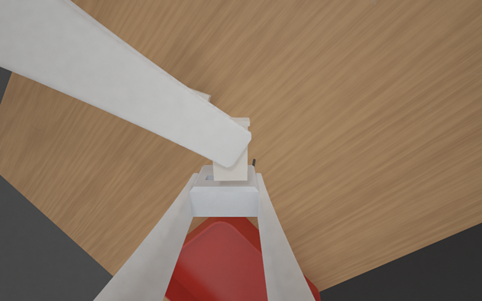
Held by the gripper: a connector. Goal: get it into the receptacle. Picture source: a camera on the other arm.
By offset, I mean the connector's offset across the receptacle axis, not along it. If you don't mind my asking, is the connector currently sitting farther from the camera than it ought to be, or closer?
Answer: closer

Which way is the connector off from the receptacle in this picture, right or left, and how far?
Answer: Right, 5.2 mm

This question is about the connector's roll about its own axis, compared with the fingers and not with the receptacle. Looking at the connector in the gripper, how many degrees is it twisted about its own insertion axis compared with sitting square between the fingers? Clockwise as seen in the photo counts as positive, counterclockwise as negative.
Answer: 16°

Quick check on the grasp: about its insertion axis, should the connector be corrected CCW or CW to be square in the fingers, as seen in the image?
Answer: CCW

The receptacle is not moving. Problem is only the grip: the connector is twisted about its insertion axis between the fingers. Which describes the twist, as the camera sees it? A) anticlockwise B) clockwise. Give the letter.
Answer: B

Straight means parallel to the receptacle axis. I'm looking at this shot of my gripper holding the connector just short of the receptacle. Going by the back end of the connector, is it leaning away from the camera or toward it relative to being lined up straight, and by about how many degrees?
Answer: Toward the camera, 6°
